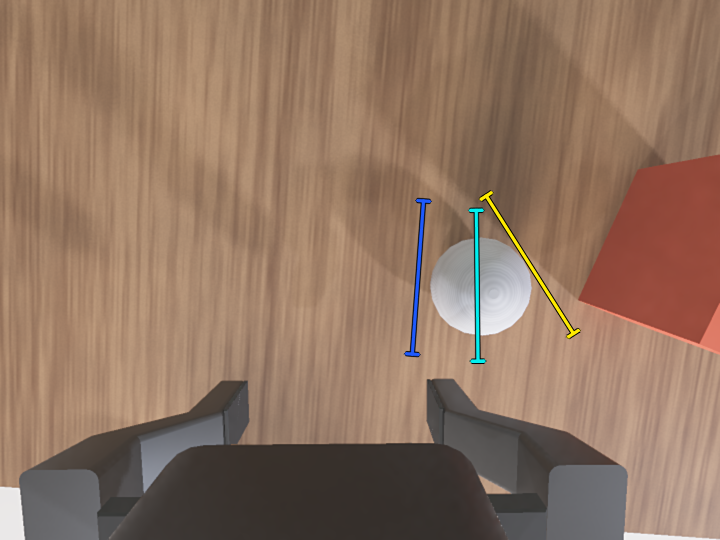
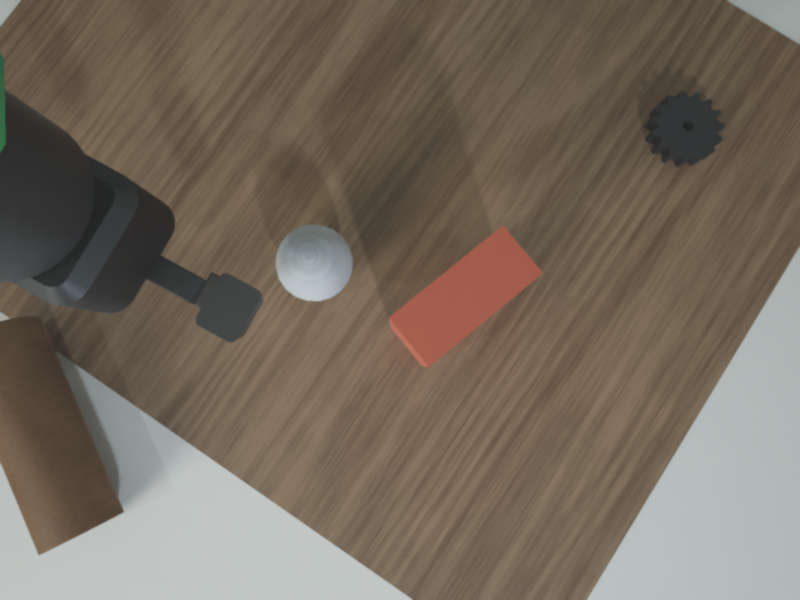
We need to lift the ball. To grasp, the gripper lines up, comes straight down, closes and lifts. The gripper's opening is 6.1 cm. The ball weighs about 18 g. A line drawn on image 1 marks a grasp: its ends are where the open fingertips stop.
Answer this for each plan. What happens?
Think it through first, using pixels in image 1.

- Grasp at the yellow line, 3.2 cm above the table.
Open fingertips: (486, 195) and (573, 333)
Way in: clear.
The fingers overlap it by 0.3 cm from their tips.
They meet a corner or a slope.
That's too steep for friction to hold.
Answer: It slips out as the fingers close.
